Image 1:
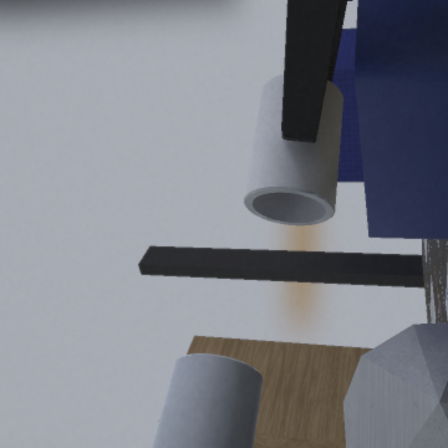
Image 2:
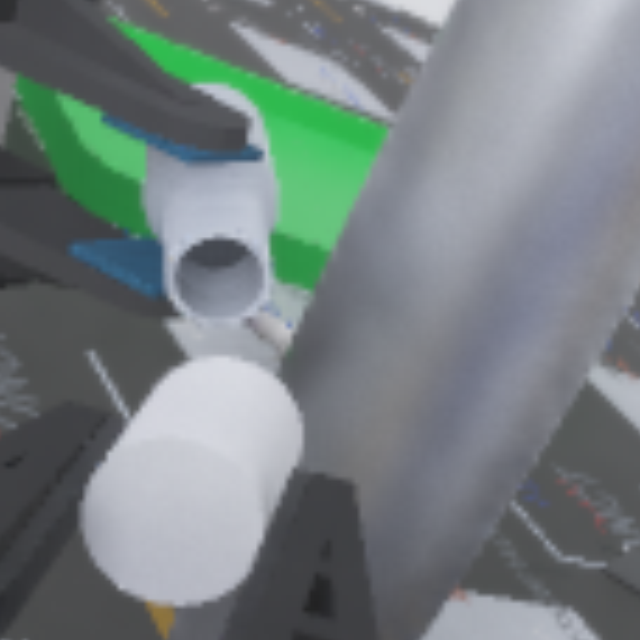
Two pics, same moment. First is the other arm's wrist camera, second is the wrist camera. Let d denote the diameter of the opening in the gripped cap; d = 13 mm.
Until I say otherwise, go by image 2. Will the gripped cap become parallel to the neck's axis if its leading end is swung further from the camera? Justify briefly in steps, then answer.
Leading end at [223, 431]
20 mm back along its center line: [181, 506]
If it were straight, that would be at [230, 521]
The difference has a component of 17.1 px nearer to the camera
At about 9.81 px/mm, that's 17.1 / 9.81 = 1.7 mm
Its back end leans asin(1.7 / 20) = 5° that way, so its leading end points further from the camera
=> No

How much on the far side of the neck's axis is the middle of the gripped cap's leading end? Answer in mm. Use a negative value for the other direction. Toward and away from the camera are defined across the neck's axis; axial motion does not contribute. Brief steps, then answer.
Image 2: leading end at [223, 431], neck at [219, 278]
Image 1: leading end at [288, 208], neck at [219, 371]
Let g be the gap along the axis, d the offset away from image 2's camera, and s the offset to the right in image 2
s ≈ -1.0 mm
In image 2 it looks 15.5 mm out along the axis: 0.33 g + 0.94 d + 0.01 s = 15.5
In image 1 it looks 27.9 mm out along the axis: 0.95 g - 0.06 d - 0.32 s = 27.9
Solving: g = 29.4 mm, d = 6.2 mm
=> +6.2

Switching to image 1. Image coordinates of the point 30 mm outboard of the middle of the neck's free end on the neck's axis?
[255, 198]

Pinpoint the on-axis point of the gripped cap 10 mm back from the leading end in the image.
[294, 158]

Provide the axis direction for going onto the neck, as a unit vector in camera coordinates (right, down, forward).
[-0.14, 0.73, -0.67]

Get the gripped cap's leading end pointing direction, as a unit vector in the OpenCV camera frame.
[-0.12, 0.86, -0.49]

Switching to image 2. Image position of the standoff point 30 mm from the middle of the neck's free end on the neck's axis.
[228, 378]

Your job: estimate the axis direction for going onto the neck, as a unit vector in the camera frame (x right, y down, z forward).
[-0.21, -0.35, 0.91]

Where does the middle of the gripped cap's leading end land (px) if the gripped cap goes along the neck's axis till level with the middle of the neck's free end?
[215, 327]

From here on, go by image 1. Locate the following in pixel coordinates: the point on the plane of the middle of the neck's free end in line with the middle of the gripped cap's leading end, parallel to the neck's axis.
[262, 380]
